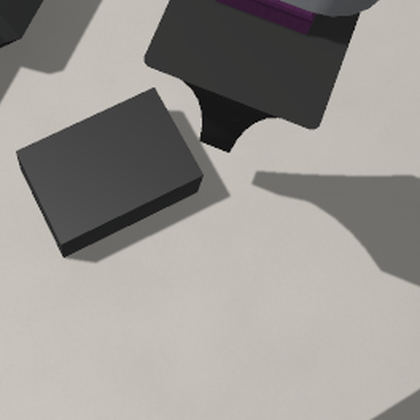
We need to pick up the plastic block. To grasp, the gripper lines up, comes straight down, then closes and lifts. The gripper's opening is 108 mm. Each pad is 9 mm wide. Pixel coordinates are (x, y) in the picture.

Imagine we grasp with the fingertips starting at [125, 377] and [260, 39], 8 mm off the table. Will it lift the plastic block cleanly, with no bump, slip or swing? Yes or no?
No
